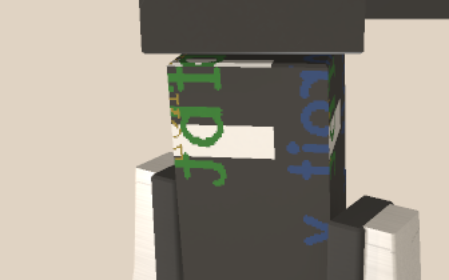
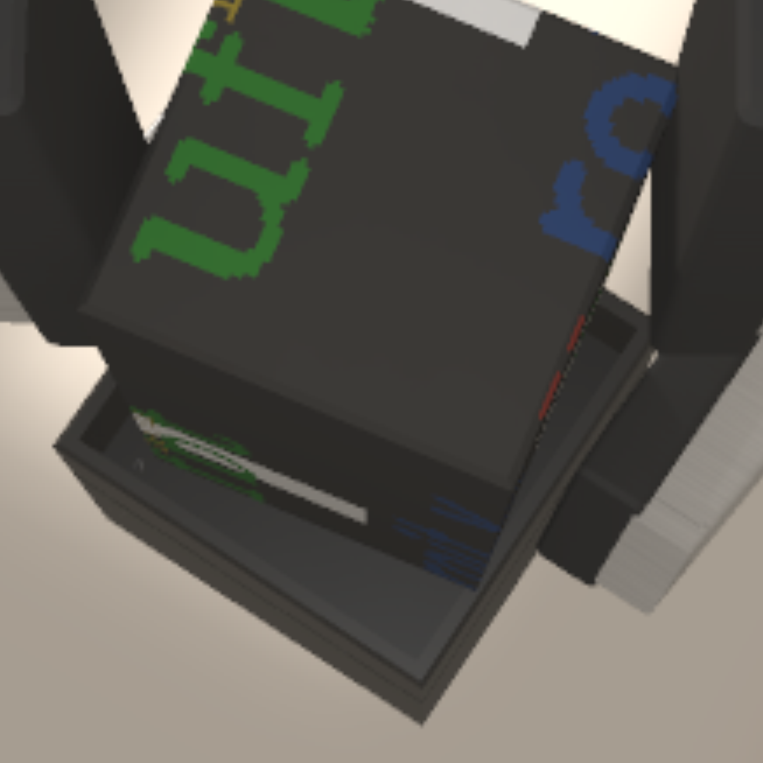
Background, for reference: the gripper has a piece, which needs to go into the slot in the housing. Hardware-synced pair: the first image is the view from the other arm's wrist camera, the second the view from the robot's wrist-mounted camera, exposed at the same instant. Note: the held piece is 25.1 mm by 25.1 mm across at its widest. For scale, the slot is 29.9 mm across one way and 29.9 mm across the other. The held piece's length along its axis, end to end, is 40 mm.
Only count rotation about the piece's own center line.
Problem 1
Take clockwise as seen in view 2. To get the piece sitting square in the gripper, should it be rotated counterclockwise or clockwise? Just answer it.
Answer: counterclockwise
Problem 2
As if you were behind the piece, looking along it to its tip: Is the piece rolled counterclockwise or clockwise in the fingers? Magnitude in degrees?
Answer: clockwise, 22°
